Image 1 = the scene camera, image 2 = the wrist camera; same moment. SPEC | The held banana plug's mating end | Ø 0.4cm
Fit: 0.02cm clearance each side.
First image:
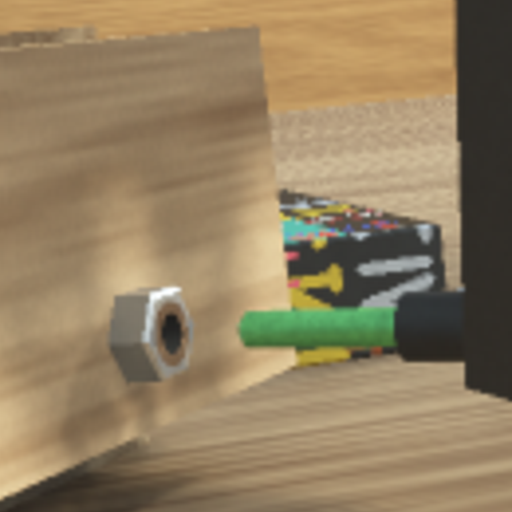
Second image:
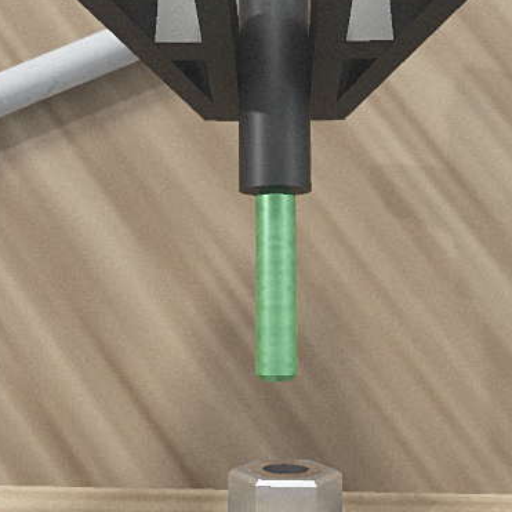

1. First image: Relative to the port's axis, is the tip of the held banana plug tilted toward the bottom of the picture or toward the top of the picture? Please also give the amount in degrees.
Up, 1°
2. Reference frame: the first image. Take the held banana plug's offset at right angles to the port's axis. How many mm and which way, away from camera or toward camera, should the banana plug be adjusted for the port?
1 mm toward the camera.
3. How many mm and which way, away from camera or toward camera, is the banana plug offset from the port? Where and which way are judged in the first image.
1 mm away from the camera.
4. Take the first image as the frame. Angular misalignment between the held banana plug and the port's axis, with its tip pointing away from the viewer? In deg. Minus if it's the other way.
-1
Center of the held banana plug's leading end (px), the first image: (244, 330)
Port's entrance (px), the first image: (171, 333)
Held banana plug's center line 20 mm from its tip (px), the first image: (425, 326)
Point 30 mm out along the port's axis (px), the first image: (439, 325)
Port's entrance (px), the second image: (285, 469)
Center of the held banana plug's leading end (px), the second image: (276, 380)
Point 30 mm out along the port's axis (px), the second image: (288, 150)
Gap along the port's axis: 8 mm
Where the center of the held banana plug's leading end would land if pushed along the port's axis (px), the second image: (275, 469)
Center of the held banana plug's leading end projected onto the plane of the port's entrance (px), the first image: (176, 332)
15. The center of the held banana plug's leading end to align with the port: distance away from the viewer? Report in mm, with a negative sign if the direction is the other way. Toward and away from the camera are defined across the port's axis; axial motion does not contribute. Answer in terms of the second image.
0
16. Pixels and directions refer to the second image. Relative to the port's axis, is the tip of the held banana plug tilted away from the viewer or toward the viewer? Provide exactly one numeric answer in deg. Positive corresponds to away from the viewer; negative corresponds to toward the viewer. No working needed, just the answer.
-1
